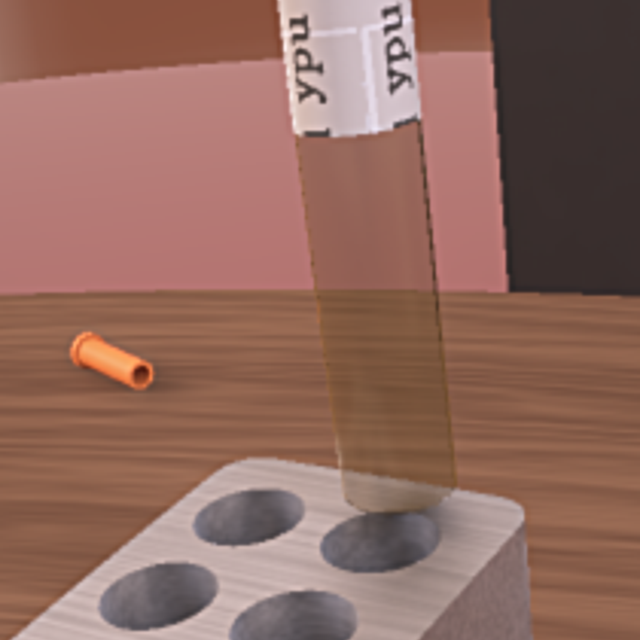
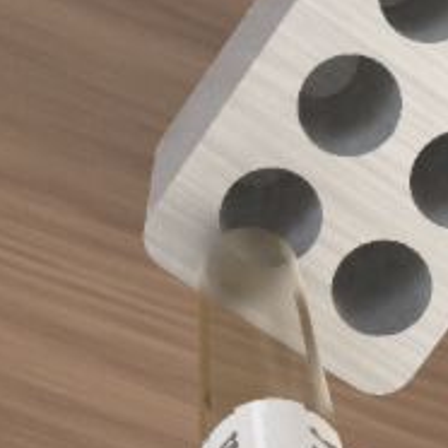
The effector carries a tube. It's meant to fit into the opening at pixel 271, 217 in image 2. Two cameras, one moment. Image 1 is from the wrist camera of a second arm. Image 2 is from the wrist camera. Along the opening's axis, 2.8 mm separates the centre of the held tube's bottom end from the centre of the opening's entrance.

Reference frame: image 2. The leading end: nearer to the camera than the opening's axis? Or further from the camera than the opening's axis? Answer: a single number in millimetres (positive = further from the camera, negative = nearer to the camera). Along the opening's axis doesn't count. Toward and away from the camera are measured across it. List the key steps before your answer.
Image 2: leading end at (247, 272), opening at (271, 217)
Image 1: leading end at (400, 492), opening at (380, 541)
Let g be the gap along the axis, d the offset away from image 2's camera, and s the offset to the right in image 2
s ≈ -5.4 mm
In image 2 it looks 8.3 mm out along the axis: 0.31 g + 0.95 d + 0.04 s = 8.3
In image 1 it looks 6.9 mm out along the axis: 0.87 g + 0.49 d - 0.08 s = 6.9
Solving: g = 2.9 mm, d = 8.0 mm
=> 8.0
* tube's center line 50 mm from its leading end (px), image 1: (362, 169)
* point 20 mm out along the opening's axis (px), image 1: (364, 418)
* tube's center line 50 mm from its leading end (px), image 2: (267, 433)
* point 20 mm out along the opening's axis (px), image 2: (279, 257)
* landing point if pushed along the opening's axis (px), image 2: (247, 266)
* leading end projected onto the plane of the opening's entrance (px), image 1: (402, 508)
